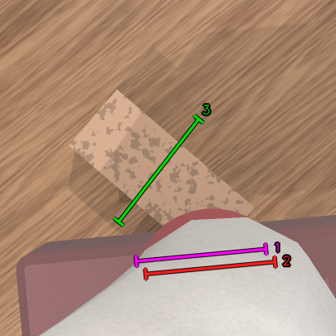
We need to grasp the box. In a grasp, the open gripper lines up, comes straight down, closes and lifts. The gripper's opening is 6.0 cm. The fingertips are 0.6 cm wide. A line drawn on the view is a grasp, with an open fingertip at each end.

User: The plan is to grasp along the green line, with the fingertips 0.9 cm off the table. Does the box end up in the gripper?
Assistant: Yes
